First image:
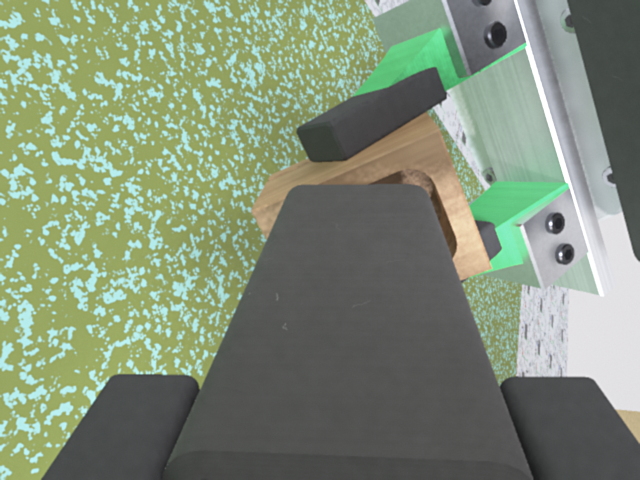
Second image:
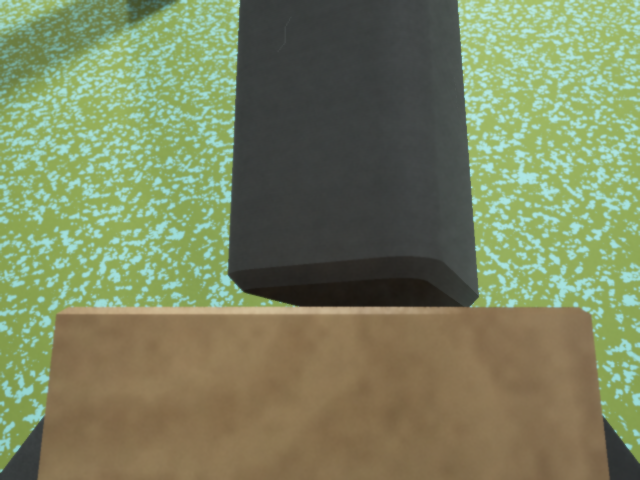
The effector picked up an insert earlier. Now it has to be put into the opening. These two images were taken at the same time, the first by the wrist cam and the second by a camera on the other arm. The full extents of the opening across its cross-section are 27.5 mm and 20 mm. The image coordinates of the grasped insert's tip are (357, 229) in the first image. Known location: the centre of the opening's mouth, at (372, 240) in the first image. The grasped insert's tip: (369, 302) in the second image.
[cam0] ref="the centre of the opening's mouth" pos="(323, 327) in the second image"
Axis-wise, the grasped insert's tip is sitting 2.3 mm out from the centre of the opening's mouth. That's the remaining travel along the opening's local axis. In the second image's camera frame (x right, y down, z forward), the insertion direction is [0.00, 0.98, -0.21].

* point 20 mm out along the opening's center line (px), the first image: (377, 294)
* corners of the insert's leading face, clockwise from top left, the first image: (292, 189), (423, 189), (418, 267), (296, 265)
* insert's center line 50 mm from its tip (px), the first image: (348, 449)
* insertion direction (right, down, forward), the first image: [0.05, -0.40, 0.92]
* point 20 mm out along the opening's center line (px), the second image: (323, 112)
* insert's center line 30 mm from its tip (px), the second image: (362, 10)
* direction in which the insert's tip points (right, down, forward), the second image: [0.00, 0.97, -0.23]
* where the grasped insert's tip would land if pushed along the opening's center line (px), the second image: (369, 328)
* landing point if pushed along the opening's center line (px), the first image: (356, 224)
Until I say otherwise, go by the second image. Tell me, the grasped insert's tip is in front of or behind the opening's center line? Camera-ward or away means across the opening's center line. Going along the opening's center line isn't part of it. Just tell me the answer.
behind
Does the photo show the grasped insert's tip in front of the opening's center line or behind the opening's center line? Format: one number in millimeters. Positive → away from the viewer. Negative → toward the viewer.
1.5
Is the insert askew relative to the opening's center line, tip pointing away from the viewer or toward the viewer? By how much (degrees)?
toward, 1 deg
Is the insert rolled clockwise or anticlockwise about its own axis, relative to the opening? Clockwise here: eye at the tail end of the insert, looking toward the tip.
clockwise
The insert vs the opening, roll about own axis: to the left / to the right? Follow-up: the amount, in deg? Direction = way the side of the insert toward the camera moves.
left, 24 deg
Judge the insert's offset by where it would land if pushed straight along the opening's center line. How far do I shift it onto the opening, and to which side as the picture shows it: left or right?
4.0 mm to the left
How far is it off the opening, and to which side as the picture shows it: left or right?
4.0 mm to the right
